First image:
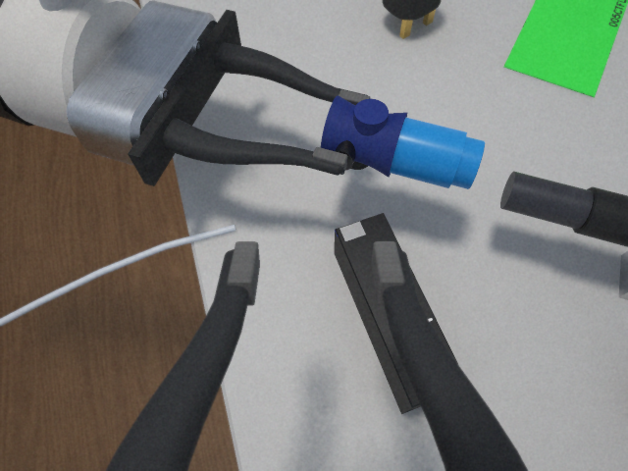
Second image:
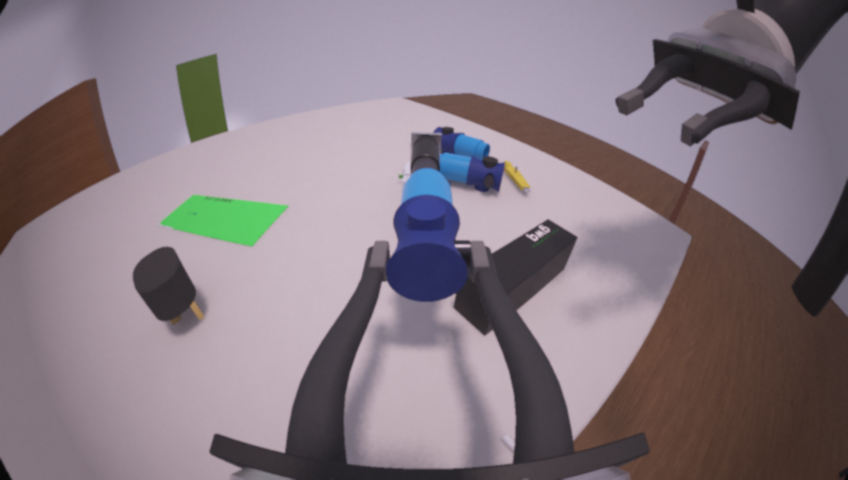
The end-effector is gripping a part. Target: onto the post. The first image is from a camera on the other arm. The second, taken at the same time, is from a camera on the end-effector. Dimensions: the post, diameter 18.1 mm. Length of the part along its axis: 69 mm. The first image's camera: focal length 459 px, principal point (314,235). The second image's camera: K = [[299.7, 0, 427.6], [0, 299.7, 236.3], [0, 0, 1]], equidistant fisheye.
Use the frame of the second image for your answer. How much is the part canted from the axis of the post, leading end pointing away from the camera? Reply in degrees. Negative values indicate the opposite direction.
0.0
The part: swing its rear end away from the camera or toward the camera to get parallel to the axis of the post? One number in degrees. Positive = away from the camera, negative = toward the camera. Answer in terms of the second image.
0.0
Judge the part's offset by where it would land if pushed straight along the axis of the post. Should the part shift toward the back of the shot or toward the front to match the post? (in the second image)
Toward the back
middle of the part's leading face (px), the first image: (476,165)
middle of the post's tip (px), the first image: (507,190)
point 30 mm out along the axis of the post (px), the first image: (443,173)
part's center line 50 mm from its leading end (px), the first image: (368,138)
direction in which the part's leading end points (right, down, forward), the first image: [0.95, 0.28, -0.17]
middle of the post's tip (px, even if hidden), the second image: (424,191)
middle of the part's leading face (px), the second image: (426,186)
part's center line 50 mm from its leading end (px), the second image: (426,243)
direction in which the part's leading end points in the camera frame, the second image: [0.00, -0.61, 0.79]
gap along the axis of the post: 18.0 mm
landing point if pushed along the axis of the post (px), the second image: (426,172)
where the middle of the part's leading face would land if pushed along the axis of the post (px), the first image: (517,176)
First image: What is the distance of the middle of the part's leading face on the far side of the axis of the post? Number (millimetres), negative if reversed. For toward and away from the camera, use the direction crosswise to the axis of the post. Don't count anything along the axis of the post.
-10.7
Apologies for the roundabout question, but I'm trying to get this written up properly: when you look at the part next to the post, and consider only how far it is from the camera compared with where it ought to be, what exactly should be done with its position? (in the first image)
Move it farther from the camera
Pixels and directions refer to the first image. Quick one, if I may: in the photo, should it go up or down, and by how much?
Down, 7.1 mm
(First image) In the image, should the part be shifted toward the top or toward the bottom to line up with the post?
Toward the bottom
